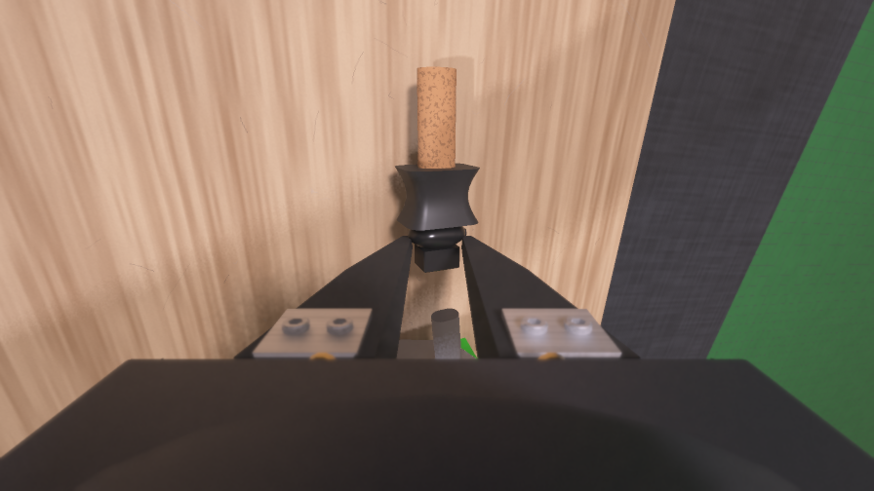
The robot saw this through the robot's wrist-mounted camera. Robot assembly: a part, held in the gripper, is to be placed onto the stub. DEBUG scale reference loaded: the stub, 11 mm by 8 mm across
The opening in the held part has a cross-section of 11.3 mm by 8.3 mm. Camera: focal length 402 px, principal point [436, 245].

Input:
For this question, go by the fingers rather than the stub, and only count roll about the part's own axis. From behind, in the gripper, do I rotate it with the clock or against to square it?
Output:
with
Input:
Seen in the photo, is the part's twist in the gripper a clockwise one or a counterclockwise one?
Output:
It's a counterclockwise twist.
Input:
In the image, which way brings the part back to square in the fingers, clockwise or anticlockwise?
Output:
clockwise
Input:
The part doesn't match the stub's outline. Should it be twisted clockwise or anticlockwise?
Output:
clockwise
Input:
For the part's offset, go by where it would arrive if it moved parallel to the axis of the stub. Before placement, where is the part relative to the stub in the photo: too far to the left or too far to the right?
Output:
It's too far to the left.
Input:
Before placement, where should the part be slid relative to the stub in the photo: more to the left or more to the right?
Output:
It should be slid more to the right.
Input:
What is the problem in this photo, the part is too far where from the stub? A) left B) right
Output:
A
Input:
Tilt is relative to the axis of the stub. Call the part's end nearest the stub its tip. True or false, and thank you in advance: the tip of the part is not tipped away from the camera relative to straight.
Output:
True
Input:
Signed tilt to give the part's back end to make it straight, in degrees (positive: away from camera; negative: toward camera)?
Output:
-8°
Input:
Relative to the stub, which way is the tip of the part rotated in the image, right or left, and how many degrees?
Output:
Left, 5 degrees
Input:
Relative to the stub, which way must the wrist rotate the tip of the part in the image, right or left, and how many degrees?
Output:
Right, 5 degrees
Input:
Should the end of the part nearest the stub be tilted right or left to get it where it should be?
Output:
right
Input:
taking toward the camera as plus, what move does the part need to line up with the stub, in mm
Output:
+17.4 mm
